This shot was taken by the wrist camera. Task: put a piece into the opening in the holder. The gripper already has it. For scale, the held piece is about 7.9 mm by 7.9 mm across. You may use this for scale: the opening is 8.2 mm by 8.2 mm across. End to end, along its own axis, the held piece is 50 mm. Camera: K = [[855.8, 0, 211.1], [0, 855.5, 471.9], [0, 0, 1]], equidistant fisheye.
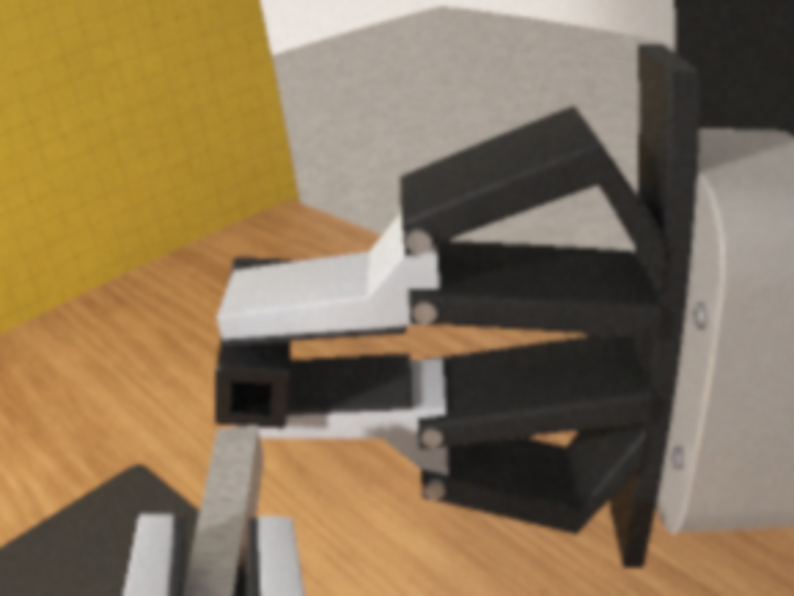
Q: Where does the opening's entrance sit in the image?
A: (251, 399)
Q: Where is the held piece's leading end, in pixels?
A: (241, 443)
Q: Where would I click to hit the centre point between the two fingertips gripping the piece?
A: (215, 560)
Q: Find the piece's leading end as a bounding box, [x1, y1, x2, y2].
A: [217, 425, 264, 460]
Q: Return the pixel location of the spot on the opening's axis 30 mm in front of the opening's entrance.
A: (241, 498)
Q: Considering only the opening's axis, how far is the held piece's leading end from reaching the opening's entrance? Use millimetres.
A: 12.8 mm
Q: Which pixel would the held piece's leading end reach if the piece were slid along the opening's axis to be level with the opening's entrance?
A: (245, 404)
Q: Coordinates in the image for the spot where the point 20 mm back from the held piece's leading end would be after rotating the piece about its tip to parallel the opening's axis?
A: (233, 514)
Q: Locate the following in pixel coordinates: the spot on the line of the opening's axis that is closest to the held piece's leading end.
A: (247, 438)
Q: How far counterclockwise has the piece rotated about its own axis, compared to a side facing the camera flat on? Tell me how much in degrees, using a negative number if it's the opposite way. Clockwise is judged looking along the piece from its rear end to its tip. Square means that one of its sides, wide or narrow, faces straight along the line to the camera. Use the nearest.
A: 18
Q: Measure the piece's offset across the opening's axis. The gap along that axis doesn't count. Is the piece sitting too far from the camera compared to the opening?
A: Yes
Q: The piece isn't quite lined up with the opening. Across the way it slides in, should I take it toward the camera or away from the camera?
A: toward
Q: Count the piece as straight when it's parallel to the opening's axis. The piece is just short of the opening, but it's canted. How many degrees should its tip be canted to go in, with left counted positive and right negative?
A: +2°
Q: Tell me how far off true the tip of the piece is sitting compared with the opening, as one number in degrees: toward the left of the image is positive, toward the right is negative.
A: -2°
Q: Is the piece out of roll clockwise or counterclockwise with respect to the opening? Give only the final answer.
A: counterclockwise
